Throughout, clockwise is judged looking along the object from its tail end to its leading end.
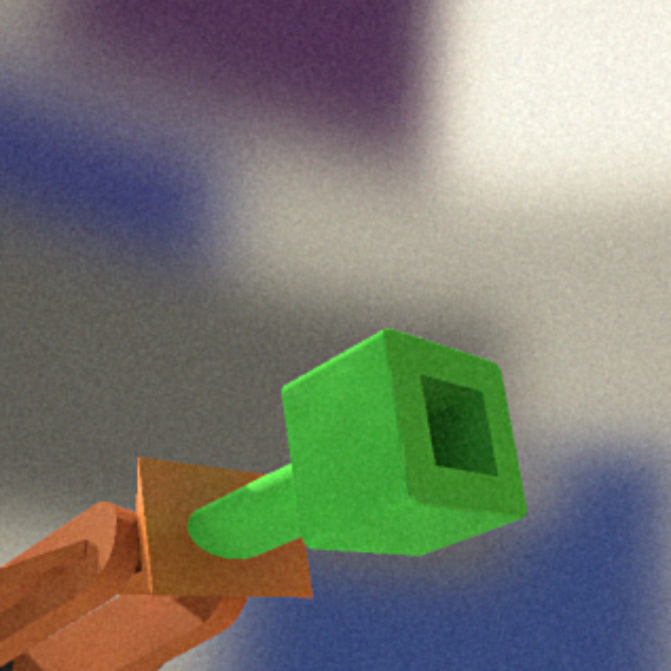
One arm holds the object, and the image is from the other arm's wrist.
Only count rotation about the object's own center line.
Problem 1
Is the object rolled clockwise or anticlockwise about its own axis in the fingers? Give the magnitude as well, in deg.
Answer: 15° clockwise
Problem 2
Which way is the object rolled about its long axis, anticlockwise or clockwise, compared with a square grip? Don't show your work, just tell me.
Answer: clockwise
